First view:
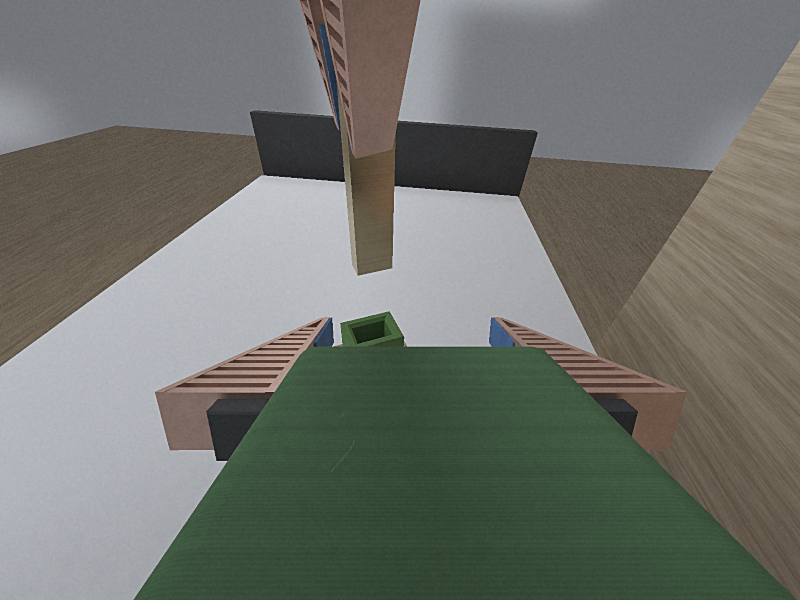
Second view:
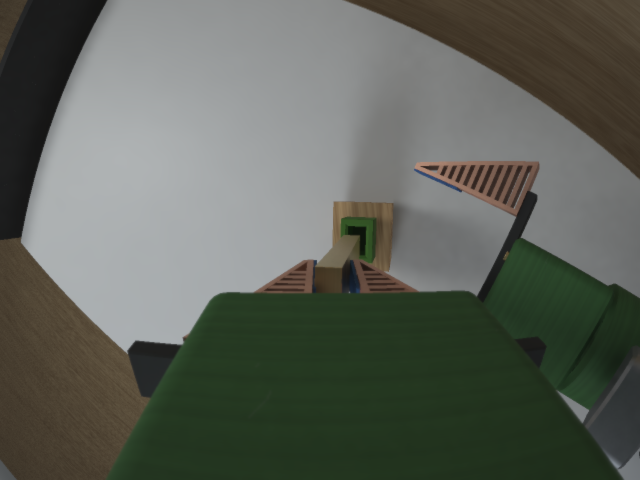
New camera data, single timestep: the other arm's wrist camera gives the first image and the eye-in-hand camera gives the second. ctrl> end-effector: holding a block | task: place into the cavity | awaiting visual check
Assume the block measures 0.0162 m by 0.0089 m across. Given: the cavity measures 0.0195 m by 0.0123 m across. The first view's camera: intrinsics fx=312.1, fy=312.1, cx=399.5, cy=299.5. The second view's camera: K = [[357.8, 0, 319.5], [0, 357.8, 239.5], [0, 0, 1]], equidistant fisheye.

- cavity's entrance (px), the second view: x=356, y=241
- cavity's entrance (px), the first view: x=371, y=329
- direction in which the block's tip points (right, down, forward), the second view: [0.18, -0.14, 0.97]
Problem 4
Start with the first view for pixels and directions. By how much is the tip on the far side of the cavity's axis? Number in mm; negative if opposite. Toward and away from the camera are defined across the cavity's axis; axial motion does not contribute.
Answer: -2.3
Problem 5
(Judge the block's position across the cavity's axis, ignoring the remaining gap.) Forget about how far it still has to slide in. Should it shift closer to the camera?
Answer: No
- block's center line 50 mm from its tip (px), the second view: x=340, y=269
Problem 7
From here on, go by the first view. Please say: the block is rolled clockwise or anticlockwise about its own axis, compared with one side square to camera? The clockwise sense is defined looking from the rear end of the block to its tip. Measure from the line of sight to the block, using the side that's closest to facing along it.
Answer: anticlockwise
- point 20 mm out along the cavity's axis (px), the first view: x=371, y=301
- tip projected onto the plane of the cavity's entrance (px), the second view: x=360, y=241
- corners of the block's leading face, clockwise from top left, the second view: x=343, y=234, x=359, y=235, x=359, y=264, x=342, y=263
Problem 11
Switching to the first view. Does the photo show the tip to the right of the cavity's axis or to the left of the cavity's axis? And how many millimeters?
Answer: right, 0.7 mm
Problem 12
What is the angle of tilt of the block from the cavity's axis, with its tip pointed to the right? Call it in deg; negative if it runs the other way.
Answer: +1
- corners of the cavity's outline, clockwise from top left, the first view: x=351, y=326, x=384, y=317, x=392, y=332, x=357, y=341
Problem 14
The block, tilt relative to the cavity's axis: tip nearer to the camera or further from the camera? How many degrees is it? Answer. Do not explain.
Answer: further, 3 deg
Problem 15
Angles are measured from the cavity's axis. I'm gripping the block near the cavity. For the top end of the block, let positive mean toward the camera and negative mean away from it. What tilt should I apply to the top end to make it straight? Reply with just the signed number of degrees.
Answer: -3
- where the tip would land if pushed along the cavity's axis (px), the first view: x=373, y=332
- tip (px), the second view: x=351, y=249
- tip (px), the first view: x=372, y=266
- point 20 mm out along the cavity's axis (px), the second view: x=352, y=244
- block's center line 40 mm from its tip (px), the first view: x=369, y=178
